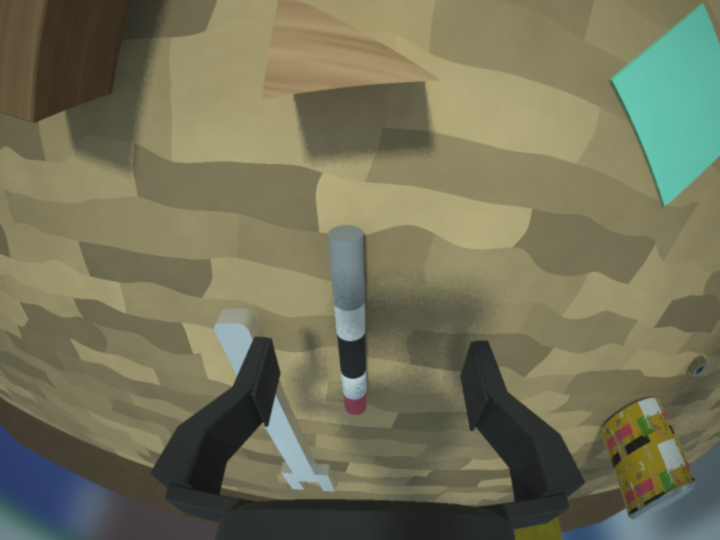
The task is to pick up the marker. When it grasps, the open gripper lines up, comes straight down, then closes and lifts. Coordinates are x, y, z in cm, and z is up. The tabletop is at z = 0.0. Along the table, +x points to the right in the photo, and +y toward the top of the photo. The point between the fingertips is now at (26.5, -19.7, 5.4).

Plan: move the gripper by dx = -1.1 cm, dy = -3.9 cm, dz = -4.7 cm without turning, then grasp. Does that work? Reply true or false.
true
